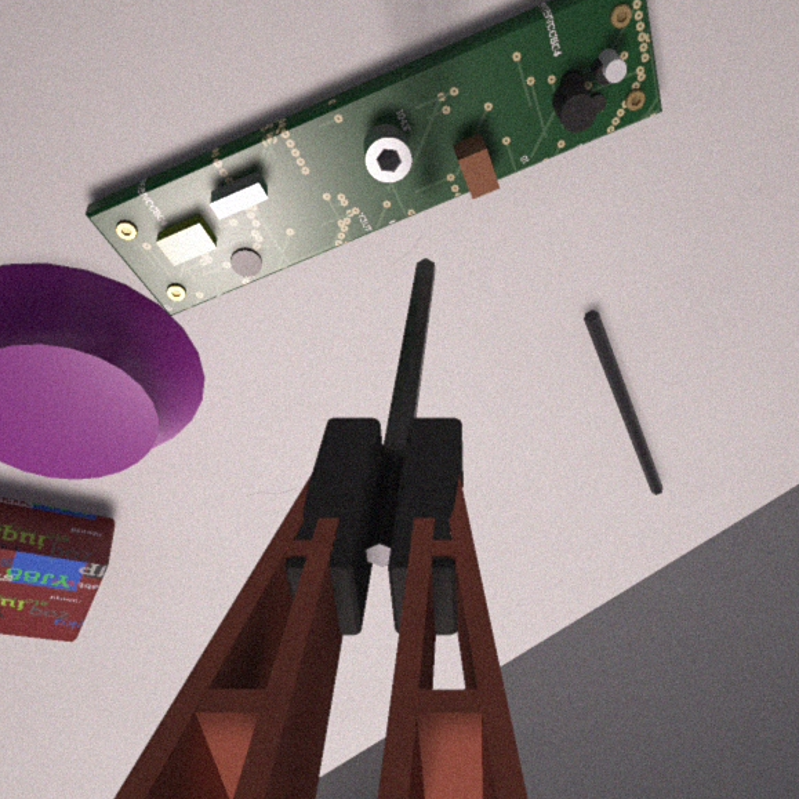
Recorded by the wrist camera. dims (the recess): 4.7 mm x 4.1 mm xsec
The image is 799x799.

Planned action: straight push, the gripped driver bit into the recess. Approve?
No. Tilt the gripped driver bit's back end 9° right and 12° away from the camera, pivoting on its tip. Roll it 19° counterclockwise, as seen from its back end. Shift the gripped driver bit 2.3 mm left and 18.5 mm toward the camera. Then push it straight in.
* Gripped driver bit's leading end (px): (426, 267)
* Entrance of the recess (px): (388, 160)
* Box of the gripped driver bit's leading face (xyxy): [416, 257, 435, 276]
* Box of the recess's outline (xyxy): [377, 149, 400, 171]
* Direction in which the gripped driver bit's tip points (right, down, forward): [0.00, -0.61, 0.79]
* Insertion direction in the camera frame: [-0.19, -0.73, 0.66]
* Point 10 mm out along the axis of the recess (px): (394, 185)
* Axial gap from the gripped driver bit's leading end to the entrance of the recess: 10.2 mm
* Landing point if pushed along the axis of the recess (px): (419, 240)
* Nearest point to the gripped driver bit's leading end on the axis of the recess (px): (394, 185)
